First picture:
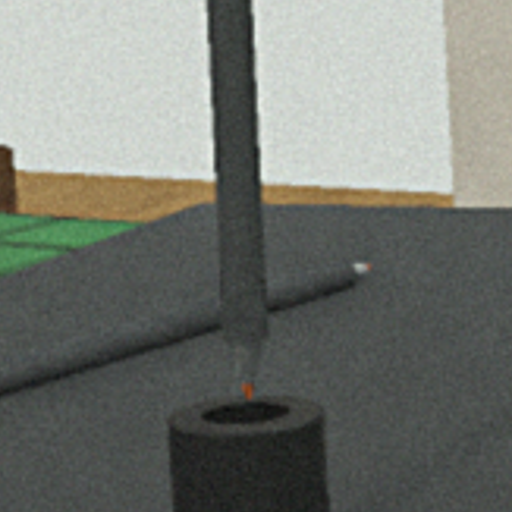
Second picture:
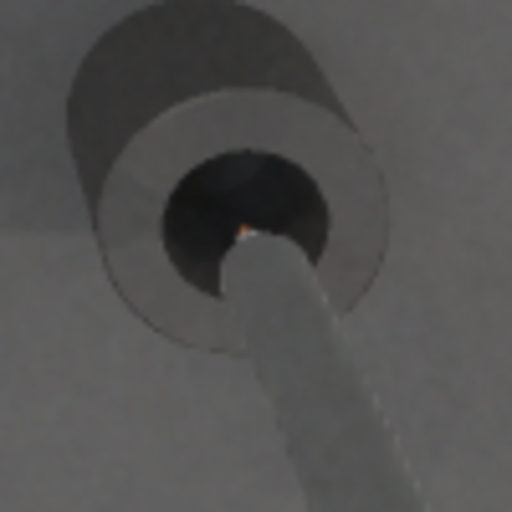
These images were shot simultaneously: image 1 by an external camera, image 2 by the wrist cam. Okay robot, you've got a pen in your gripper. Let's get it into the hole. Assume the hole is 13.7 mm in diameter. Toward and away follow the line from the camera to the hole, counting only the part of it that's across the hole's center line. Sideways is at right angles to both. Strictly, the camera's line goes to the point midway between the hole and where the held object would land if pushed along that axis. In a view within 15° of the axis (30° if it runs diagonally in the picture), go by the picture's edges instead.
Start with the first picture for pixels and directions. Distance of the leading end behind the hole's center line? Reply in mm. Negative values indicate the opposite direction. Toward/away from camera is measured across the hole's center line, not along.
0.3
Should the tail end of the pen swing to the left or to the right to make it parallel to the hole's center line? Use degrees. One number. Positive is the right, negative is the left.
-1
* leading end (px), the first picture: [248, 398]
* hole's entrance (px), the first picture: [245, 413]
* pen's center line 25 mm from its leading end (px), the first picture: [240, 237]
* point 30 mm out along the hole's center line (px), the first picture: [233, 218]
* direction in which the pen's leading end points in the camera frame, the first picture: [0.05, 1.00, 0.09]
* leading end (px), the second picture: [244, 231]
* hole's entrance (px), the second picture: [245, 226]
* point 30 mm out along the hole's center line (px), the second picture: [314, 389]
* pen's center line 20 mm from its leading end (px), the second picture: [290, 331]
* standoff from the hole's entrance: 2.1 mm
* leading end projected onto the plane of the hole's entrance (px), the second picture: [239, 221]
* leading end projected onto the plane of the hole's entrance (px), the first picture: [249, 412]
